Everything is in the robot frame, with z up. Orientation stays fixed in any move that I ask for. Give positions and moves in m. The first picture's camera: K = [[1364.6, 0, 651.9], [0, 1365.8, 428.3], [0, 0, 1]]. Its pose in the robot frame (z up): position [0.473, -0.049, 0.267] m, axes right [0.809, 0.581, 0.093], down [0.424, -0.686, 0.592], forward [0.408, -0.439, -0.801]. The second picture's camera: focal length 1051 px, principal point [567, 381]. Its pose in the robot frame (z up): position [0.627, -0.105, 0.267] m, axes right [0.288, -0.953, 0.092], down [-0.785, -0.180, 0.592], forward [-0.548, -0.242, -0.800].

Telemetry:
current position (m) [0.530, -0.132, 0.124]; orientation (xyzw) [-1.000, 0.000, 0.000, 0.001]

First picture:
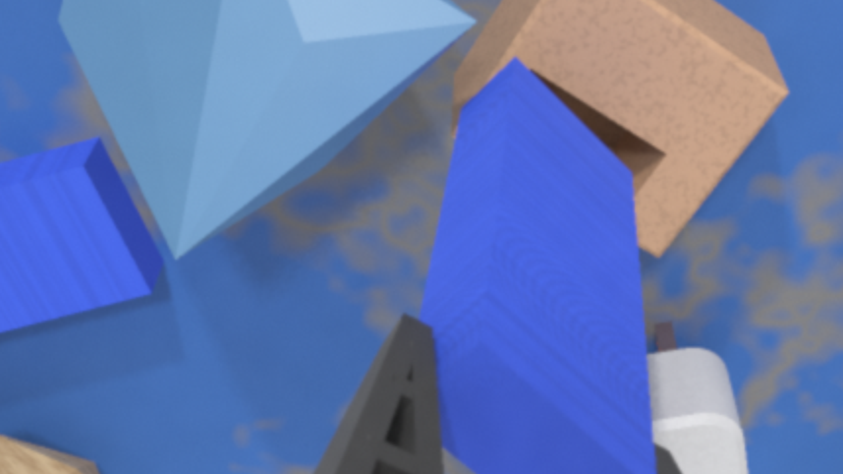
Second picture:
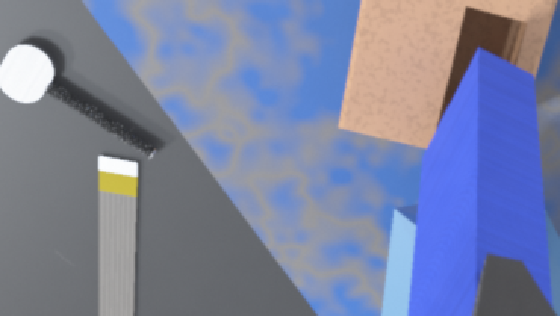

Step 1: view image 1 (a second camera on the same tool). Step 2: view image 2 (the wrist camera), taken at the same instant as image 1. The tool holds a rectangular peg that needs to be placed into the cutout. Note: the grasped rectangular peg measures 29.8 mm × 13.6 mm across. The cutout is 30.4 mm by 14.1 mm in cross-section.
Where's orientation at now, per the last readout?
[-1.000, 0.000, 0.000, 0.001]
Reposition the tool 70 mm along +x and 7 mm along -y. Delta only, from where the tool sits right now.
[0.070, -0.007, 0.000]
